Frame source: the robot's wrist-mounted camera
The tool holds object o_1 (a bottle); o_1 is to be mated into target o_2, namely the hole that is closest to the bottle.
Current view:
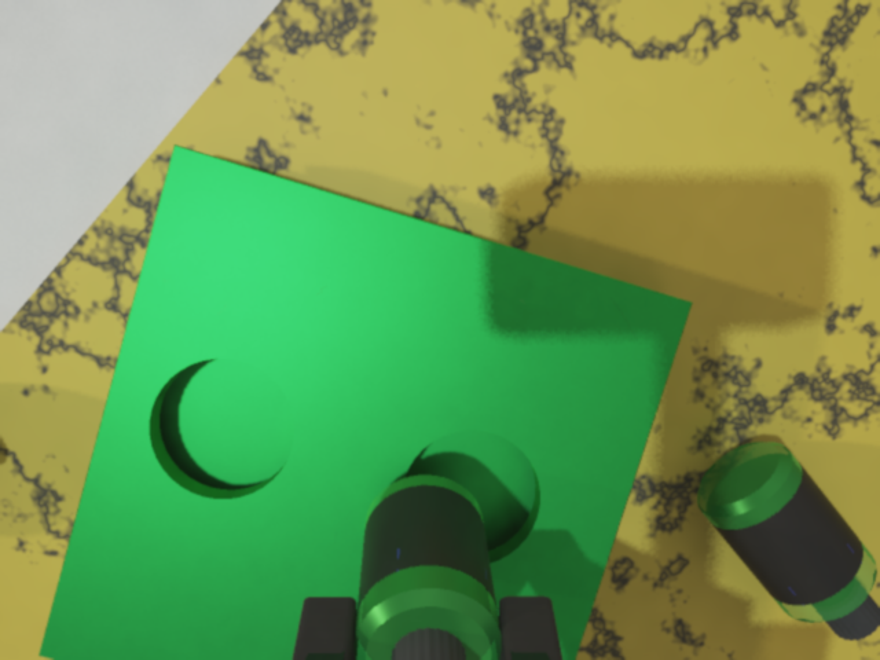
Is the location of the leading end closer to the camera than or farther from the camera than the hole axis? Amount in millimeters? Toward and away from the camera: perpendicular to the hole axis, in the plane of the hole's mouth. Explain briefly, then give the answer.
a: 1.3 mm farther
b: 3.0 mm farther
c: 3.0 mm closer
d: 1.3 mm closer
Leading end at (424, 520), hole at (470, 499)
Gap along the axis ≈ 4.8 mm
Pushed straight in, it lands at (423, 513)
Its miss has a component of 5.8 px farther from the camera
Scale that way ≈ 4.33 px/mm
Offset = 5.8 / 4.33 = 1.3 mm
Final answer: a
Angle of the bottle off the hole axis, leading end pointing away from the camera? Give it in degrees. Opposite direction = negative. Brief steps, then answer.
If it were straight, the bottle would be seen about 20° from end-on
It's seen about 35° from end-on
Its back end leans 35 - 20 = 15° farther from the camera, so its leading end points closer to the camera
Final answer: -15
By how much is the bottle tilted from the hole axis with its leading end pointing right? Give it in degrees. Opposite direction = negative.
3
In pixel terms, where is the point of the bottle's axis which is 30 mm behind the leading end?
(427, 619)
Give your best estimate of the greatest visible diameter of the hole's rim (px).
140 px
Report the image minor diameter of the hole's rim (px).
135 px
